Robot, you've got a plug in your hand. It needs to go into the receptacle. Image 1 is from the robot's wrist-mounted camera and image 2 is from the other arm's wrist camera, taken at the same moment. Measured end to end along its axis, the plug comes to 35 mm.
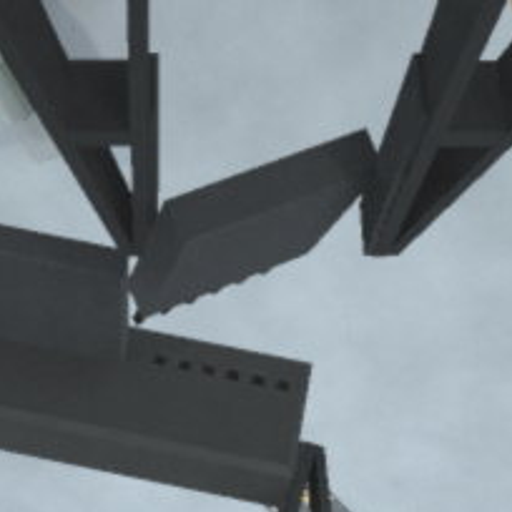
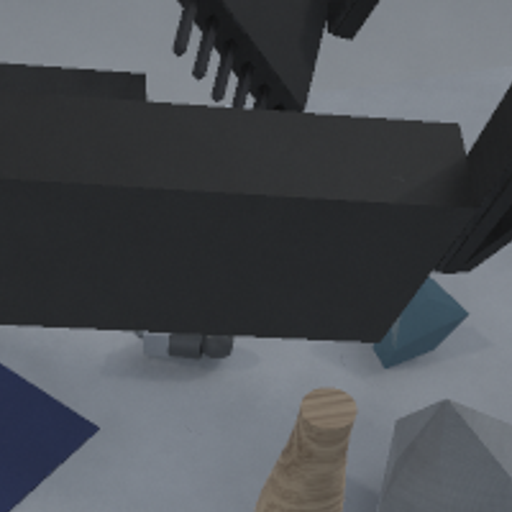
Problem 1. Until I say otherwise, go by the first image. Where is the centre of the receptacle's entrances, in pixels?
(221, 371)
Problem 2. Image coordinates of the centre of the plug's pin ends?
(201, 295)
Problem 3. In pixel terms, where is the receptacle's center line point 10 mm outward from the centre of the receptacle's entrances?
(227, 341)
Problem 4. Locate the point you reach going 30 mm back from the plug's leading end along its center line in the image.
(264, 204)
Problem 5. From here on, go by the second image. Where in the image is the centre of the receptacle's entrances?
(274, 220)
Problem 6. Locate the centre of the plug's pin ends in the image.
(226, 108)
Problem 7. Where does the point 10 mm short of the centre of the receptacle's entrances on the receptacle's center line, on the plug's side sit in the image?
(268, 170)
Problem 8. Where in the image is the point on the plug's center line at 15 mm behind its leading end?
(246, 28)
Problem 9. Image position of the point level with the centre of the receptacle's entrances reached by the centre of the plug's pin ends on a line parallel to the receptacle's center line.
(236, 215)
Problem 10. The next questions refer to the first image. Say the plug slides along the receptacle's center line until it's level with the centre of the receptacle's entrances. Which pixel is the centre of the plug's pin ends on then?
(190, 367)
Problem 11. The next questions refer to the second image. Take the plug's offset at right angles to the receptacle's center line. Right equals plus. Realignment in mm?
5 mm
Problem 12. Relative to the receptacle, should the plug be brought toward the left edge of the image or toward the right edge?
It should be brought toward the right edge.
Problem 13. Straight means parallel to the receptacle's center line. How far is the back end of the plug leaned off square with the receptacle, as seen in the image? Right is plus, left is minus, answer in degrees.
17°
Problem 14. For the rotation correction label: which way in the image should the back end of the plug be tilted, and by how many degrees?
Left, 17°
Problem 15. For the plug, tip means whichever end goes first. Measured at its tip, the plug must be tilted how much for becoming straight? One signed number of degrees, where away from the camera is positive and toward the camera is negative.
-6°
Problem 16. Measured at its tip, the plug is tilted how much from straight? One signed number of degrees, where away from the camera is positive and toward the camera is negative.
+6°
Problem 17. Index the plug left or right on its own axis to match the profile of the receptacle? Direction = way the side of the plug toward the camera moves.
Left
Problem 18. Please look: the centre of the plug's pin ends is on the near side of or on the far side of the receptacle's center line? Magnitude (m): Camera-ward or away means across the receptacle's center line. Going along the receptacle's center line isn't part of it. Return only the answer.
Near side, 0.003 m
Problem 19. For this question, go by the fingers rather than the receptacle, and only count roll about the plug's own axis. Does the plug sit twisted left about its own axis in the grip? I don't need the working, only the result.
No
